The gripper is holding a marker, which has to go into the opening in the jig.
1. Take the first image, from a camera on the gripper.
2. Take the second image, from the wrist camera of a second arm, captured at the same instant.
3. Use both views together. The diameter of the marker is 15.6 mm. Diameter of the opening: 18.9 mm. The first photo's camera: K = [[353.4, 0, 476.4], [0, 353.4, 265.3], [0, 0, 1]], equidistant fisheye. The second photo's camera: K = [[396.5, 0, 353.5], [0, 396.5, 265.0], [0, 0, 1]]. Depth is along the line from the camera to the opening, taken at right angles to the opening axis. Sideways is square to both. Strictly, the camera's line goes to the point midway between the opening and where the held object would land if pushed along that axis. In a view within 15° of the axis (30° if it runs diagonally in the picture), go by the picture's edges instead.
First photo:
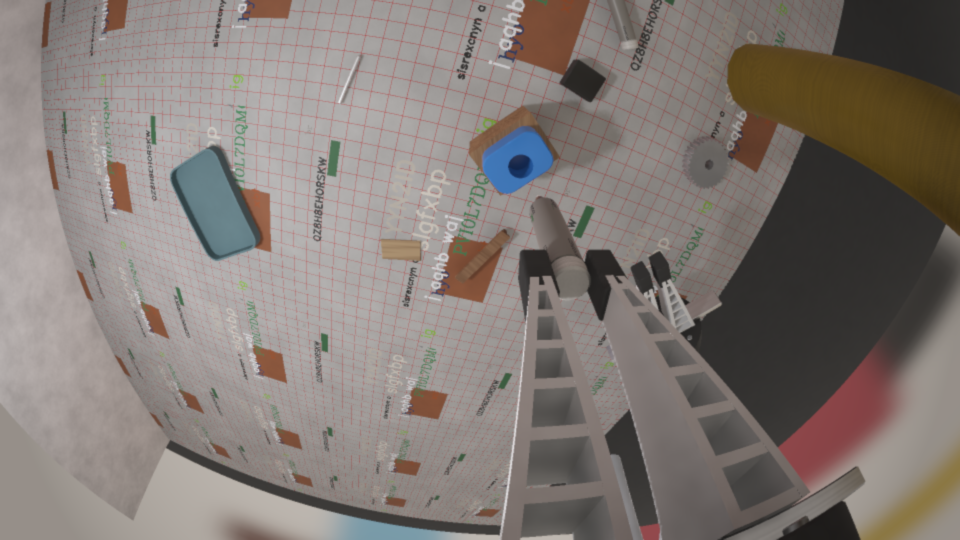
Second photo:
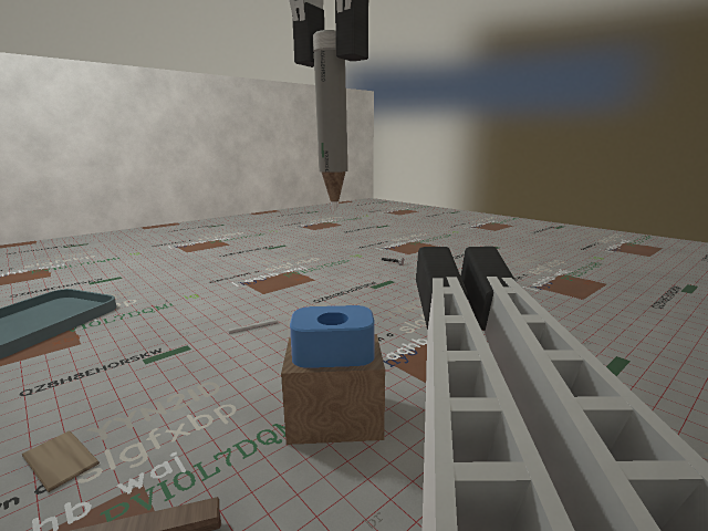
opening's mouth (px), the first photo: [520, 166]
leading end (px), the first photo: [538, 196]
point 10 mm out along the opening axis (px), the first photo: [522, 170]
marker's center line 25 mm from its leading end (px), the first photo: [545, 214]
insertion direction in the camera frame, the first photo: [0.00, -0.54, 0.84]
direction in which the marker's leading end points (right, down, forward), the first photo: [0.01, -0.54, 0.84]
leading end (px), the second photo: [334, 211]
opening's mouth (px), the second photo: [332, 318]
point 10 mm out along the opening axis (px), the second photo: [332, 303]
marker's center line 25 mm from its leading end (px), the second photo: [333, 164]
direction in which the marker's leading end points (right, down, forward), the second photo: [0.02, 0.96, 0.29]
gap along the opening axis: 64.9 mm
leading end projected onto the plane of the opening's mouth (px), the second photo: [337, 318]
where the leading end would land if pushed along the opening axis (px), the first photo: [524, 164]
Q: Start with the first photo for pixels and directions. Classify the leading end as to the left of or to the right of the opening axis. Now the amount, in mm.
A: 2.9 mm right
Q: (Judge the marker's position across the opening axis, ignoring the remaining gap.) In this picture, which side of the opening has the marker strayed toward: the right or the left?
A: It has strayed toward the right.
